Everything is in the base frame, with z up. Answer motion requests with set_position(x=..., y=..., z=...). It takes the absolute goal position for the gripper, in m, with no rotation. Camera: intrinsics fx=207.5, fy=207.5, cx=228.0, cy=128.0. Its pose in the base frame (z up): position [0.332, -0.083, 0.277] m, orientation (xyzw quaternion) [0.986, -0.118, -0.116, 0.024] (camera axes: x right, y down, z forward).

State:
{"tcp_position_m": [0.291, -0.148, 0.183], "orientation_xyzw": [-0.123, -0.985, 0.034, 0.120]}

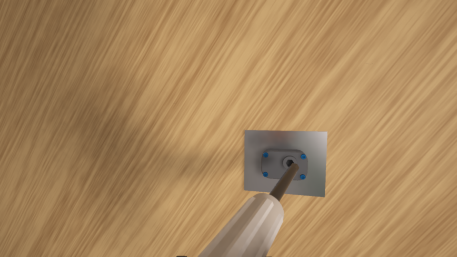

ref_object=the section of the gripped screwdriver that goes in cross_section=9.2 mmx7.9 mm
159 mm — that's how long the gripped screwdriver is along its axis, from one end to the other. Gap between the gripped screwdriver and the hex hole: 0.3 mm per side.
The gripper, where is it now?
[0.291, -0.148, 0.183]
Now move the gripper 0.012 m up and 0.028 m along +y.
set_position(x=0.291, y=-0.120, z=0.195)
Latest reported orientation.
[-0.123, -0.985, 0.034, 0.120]
